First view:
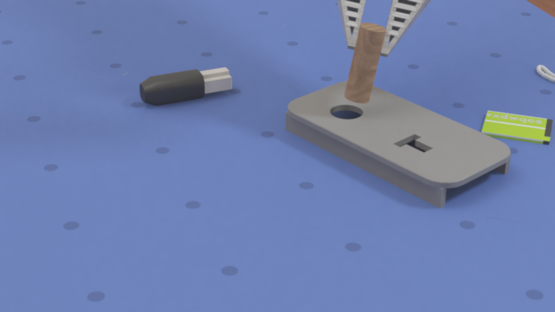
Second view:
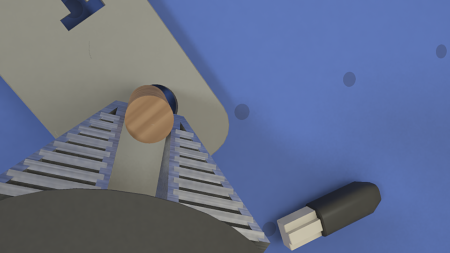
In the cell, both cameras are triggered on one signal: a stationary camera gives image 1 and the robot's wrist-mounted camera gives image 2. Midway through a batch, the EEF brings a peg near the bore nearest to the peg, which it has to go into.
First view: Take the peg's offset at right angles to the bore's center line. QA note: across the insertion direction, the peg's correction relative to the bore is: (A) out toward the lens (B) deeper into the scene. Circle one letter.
B
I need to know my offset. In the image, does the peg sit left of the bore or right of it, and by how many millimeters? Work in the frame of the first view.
Right of it, 4.4 mm
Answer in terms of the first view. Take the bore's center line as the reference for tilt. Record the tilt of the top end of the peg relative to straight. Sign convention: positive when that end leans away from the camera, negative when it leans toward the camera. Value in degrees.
4°
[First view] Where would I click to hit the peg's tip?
(356, 98)
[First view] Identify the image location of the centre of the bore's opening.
(346, 111)
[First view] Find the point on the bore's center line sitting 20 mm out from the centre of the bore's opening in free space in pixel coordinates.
(348, 73)
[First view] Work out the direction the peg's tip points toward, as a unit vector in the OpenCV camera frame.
[-0.18, 0.89, 0.41]
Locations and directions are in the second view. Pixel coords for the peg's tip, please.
(147, 103)
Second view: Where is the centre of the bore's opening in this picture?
(155, 107)
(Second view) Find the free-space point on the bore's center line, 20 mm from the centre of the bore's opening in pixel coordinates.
(169, 112)
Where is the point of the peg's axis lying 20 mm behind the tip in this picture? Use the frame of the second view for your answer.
(148, 111)
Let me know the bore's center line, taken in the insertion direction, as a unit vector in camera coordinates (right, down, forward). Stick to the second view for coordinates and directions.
[-0.34, -0.12, 0.93]
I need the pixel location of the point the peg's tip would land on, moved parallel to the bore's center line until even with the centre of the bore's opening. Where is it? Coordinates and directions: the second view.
(143, 102)
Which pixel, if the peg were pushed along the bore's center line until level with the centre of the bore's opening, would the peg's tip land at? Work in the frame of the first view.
(355, 113)
